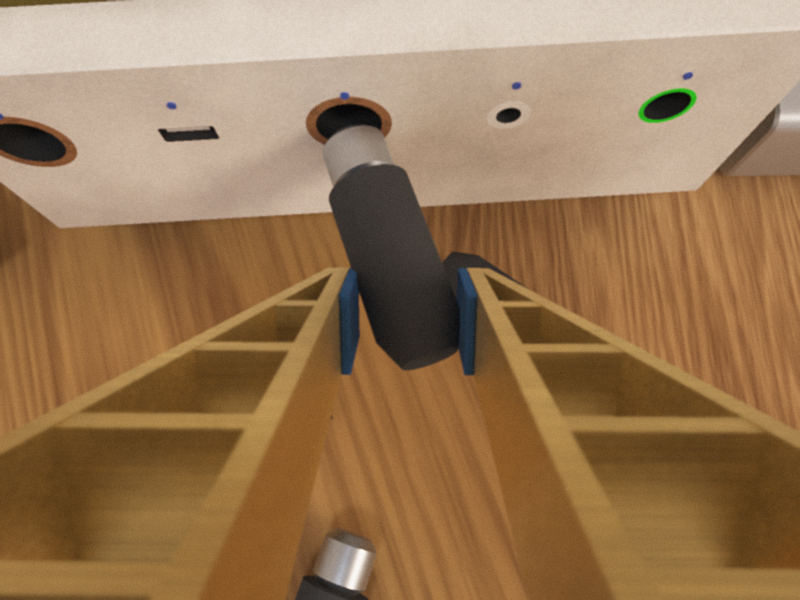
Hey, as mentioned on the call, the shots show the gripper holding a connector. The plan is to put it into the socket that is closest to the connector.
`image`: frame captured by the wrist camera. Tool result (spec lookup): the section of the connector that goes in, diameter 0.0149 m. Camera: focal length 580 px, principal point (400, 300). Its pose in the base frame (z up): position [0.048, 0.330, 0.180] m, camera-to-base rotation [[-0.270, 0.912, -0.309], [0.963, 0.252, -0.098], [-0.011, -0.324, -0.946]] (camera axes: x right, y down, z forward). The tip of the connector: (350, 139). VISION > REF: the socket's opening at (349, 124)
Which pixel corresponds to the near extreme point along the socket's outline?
(348, 103)
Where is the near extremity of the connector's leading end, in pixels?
(349, 125)
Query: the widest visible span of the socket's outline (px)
66 px
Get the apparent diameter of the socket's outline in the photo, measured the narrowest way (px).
40 px
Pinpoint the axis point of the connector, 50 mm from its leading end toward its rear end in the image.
(421, 335)
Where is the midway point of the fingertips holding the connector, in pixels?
(407, 303)
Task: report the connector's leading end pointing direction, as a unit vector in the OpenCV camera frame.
[-0.32, -0.90, 0.31]
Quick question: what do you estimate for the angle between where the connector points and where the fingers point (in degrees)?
56.6 deg
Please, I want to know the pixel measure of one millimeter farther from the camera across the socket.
2.7
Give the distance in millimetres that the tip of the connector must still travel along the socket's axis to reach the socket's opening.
2 mm
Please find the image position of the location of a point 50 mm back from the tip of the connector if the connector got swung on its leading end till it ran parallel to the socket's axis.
(358, 347)
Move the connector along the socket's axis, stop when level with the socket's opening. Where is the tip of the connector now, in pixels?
(350, 133)
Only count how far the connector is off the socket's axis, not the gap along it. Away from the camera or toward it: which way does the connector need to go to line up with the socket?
toward
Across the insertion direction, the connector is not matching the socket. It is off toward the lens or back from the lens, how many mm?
Back from the lens, 3 mm.
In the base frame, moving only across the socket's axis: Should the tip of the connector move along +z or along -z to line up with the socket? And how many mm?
+z, 3 mm
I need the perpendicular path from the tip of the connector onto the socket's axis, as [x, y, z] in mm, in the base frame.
[0.0, 0.1, 3.4]
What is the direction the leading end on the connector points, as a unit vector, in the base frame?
[-0.83, -0.56, 0.01]
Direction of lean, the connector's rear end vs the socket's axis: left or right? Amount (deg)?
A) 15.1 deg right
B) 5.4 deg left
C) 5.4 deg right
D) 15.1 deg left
A
